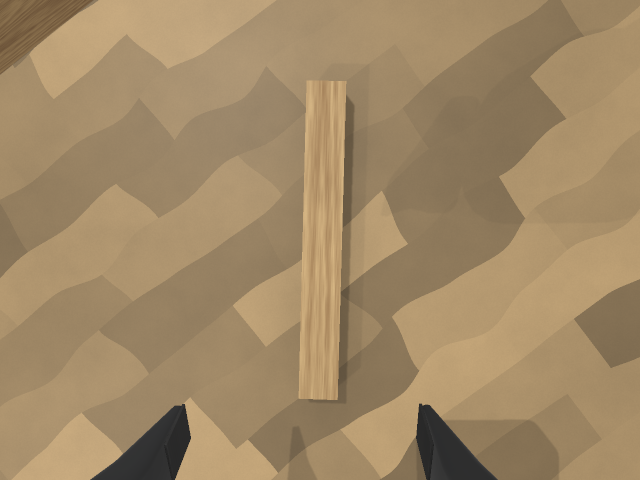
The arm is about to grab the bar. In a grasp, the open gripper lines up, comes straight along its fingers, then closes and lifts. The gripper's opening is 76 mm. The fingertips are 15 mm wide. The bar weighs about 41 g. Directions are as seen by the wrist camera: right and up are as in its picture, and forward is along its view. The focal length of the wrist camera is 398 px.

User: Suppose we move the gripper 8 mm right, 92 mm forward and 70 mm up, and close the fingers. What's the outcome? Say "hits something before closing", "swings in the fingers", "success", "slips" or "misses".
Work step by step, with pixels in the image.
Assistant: Open fingertips: (256, 223) and (391, 221)
Their height above the table: 11 mm
Way in: clear.
The fingers overlap it by 11 mm from their tips.
Width at the pads: 21 mm
Once gripped, the pads press on it head-on.
Weight: about 41 g
Center of mass: (322, 240)
The pads can hold that.
Answer: success

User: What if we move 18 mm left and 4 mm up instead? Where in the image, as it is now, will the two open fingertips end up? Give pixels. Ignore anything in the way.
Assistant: (135, 408) and (363, 408)

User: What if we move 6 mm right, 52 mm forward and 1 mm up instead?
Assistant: (238, 368) and (402, 367)

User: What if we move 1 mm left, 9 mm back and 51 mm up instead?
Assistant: (177, 271) and (422, 269)

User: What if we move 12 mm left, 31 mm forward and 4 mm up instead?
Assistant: (183, 376) and (368, 375)
